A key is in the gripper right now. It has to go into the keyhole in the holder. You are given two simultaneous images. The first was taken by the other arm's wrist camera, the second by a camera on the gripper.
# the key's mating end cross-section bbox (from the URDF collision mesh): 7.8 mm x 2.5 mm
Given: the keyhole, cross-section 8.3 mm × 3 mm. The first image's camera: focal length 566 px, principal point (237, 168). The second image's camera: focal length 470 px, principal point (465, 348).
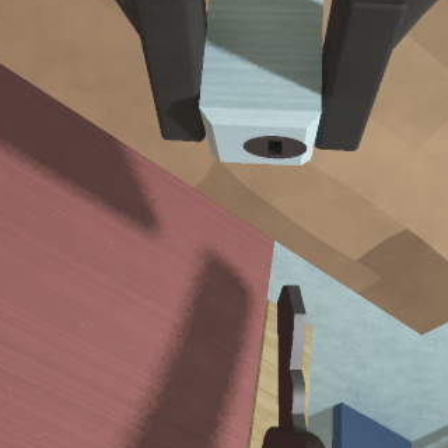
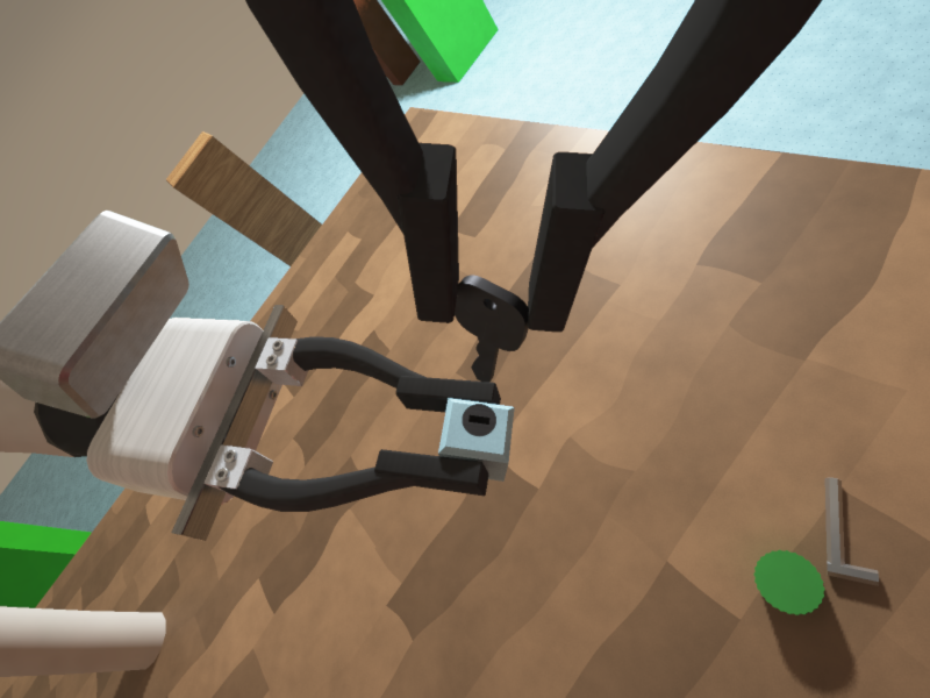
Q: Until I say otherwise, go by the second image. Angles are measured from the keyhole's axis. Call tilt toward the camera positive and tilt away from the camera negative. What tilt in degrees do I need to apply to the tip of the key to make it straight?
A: -3°

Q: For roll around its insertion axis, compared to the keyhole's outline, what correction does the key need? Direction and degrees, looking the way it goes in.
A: Counterclockwise 24°

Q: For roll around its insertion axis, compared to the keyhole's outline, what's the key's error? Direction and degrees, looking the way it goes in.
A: Clockwise 24°

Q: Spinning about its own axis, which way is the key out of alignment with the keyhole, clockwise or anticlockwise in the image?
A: It's out clockwise.

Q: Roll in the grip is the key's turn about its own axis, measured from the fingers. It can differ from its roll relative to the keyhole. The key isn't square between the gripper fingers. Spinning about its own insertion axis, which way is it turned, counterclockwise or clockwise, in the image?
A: clockwise

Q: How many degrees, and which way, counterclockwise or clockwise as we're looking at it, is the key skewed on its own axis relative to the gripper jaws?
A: 26 degrees clockwise

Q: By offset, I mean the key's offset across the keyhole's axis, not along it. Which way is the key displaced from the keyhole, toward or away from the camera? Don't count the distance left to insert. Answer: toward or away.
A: away

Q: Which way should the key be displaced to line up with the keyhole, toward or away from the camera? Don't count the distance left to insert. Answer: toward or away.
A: toward

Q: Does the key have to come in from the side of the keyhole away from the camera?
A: Yes

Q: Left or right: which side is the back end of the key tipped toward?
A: Right

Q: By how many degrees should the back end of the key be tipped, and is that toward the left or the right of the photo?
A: 3°, toward the left.

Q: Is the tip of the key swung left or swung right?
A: It's swung left.
